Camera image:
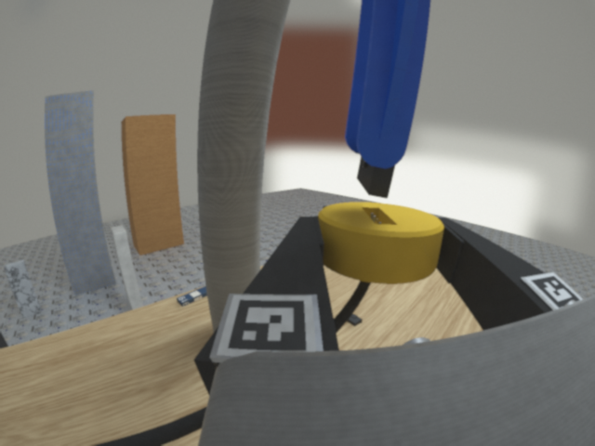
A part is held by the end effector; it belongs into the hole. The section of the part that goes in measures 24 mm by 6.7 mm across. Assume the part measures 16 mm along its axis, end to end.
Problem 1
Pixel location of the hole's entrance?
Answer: (377, 214)
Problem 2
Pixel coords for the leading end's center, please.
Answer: (370, 187)
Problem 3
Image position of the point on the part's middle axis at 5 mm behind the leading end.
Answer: (373, 174)
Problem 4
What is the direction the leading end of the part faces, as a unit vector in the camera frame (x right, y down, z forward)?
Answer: [-0.14, 0.91, 0.39]
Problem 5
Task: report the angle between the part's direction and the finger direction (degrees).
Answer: 0°
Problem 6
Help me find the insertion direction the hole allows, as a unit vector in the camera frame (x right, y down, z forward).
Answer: [-0.01, 0.96, 0.28]
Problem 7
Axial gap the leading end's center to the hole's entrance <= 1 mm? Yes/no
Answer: No
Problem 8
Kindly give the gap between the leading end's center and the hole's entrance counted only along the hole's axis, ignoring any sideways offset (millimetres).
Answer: 8.8 mm
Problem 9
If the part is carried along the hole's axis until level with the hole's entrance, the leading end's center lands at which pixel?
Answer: (368, 211)
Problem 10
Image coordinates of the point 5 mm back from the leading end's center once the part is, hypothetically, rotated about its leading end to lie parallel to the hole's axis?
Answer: (371, 173)
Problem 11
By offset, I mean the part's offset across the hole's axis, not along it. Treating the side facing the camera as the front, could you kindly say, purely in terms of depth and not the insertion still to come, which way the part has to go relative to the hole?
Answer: Toward the front
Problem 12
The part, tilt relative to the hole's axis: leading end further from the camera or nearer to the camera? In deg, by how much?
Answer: Further, 5°
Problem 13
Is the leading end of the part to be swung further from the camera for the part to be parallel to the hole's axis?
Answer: No
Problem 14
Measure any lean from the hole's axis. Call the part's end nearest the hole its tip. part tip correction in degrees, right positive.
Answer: 9
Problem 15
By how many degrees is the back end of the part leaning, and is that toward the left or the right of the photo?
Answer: 9°, toward the right.
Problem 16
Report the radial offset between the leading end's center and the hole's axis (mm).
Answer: 5.2 mm
